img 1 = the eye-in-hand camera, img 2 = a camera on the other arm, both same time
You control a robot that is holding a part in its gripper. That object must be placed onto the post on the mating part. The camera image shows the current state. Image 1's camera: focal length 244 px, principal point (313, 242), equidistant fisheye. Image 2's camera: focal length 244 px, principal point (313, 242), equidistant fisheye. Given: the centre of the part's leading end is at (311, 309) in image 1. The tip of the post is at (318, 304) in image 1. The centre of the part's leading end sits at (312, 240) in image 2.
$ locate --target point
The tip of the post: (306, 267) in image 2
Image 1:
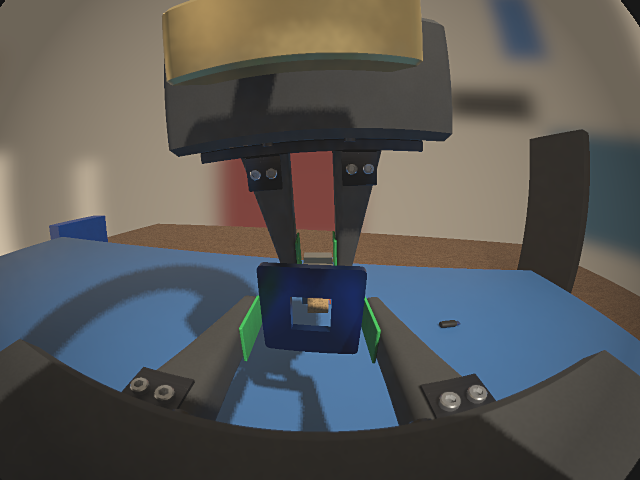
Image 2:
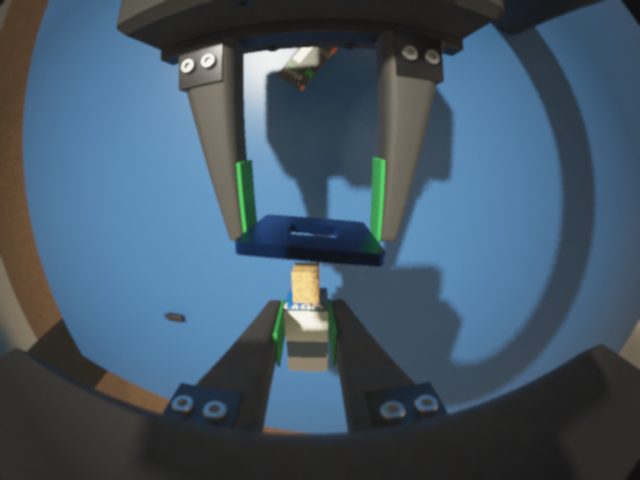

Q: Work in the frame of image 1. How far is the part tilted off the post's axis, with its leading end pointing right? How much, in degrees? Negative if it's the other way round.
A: 5
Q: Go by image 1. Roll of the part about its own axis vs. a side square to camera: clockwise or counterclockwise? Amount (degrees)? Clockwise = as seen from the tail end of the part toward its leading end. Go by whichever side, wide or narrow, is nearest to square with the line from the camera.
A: counterclockwise, 9°
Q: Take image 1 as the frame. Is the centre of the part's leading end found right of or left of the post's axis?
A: left
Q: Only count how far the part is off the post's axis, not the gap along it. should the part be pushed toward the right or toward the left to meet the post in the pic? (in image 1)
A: toward the right
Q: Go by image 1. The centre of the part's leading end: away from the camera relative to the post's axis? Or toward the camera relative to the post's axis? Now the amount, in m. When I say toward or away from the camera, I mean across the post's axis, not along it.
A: toward, 0.0057 m
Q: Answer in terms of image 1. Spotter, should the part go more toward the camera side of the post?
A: No
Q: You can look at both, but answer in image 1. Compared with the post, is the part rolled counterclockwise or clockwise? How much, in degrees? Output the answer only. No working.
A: 0°
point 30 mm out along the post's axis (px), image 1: (318, 341)
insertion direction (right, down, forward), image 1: [0.02, -0.31, 0.95]
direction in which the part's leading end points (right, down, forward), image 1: [0.10, -0.31, 0.95]
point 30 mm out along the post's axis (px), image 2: (304, 197)
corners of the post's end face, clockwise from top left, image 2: (294, 262), (319, 262), (318, 272), (291, 272)
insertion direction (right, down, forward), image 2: [0.02, 0.96, 0.29]
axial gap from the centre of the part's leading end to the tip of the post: 0.0139 m
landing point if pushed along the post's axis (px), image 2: (312, 272)
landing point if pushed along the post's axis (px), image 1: (312, 295)
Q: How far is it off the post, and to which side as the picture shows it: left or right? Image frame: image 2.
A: 2.7 mm to the right
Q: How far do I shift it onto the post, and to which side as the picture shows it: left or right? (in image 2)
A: 2.7 mm to the left
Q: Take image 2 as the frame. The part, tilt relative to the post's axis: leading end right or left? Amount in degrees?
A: left, 5°
